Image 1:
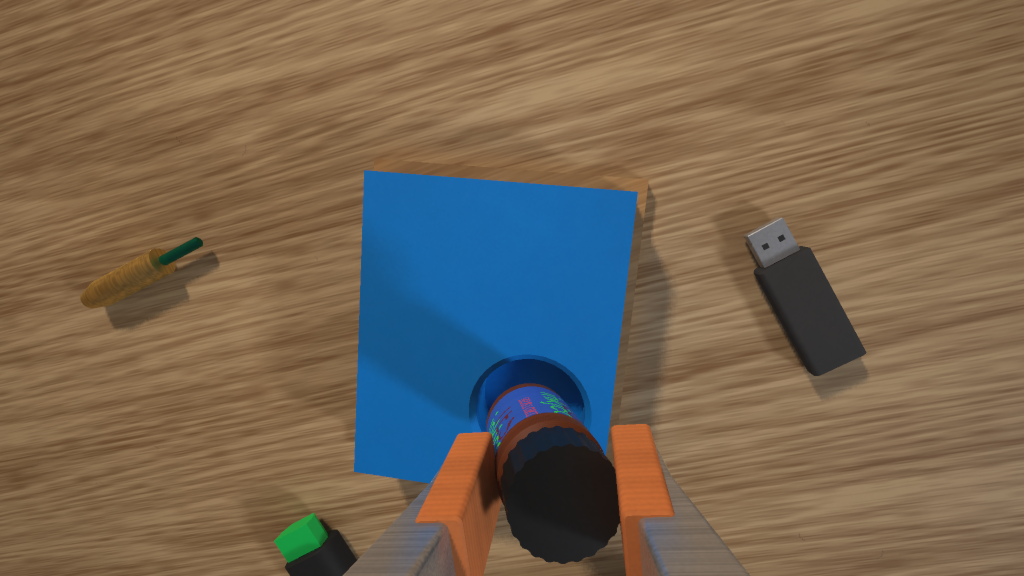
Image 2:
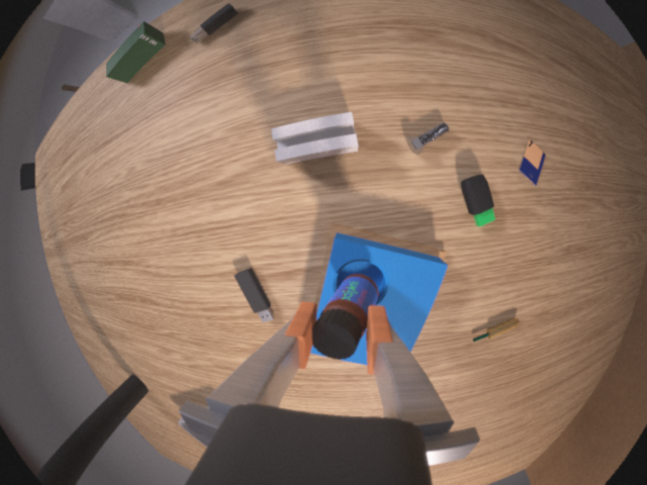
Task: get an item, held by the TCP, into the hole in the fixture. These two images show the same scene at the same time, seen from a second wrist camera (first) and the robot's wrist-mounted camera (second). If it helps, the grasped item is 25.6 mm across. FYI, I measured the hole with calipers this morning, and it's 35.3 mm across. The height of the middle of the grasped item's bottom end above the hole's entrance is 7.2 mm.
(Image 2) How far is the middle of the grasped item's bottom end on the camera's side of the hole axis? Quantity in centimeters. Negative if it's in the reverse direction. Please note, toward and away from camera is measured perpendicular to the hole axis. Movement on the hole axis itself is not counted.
0.01
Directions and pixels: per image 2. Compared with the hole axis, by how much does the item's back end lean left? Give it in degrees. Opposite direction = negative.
15
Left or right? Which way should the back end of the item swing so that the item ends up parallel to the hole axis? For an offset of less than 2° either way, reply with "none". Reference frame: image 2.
right
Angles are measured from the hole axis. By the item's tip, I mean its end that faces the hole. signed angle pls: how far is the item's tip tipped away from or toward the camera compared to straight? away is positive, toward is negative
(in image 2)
-4°
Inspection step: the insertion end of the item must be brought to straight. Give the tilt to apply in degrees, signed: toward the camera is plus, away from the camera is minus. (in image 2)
-4°
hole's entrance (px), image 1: (529,414)
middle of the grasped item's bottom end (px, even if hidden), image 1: (527,423)
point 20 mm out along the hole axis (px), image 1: (521,442)
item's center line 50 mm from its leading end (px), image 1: (562,496)
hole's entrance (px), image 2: (360,285)
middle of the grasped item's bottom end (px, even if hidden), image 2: (360,290)
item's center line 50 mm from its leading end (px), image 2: (334,337)
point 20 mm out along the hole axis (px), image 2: (361,298)
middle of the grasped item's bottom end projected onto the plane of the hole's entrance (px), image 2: (360,285)
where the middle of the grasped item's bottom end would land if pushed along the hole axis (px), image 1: (530,414)
